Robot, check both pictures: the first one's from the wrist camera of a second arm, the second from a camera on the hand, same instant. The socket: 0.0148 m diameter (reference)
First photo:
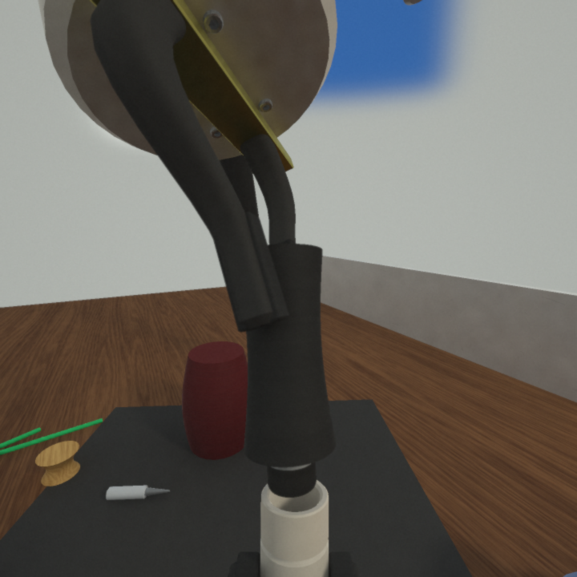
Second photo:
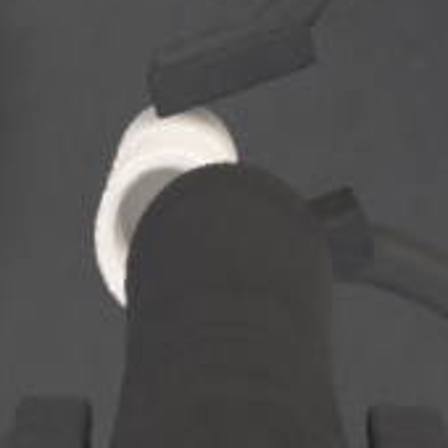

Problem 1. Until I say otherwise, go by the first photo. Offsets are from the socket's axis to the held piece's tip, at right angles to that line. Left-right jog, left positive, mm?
-0.7 mm
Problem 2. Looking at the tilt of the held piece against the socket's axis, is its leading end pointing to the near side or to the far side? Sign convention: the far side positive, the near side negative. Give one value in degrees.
-2
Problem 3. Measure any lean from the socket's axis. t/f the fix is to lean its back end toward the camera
true
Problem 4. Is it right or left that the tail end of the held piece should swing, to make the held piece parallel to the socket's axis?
Right
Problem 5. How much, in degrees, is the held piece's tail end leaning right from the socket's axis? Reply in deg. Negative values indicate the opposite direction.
-4
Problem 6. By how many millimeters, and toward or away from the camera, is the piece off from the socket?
8.2 mm toward the camera.
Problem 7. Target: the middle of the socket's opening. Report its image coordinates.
(294, 492)
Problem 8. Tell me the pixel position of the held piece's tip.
(292, 483)
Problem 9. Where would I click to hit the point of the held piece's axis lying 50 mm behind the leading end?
(281, 295)
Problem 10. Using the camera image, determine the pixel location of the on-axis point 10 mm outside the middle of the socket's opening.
(295, 457)
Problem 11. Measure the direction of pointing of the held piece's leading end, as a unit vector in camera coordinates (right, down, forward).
[0.06, 0.99, -0.09]
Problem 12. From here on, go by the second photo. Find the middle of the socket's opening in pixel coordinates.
(168, 235)
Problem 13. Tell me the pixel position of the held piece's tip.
(229, 241)
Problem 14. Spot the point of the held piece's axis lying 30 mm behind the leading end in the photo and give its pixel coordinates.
(228, 384)
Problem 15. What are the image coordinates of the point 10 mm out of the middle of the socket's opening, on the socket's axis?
(164, 265)
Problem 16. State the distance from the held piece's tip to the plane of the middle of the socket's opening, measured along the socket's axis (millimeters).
7.4 mm
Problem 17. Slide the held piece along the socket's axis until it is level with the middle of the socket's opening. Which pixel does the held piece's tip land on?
(228, 220)
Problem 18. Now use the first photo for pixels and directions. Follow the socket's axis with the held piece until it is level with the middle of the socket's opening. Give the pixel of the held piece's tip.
(292, 512)
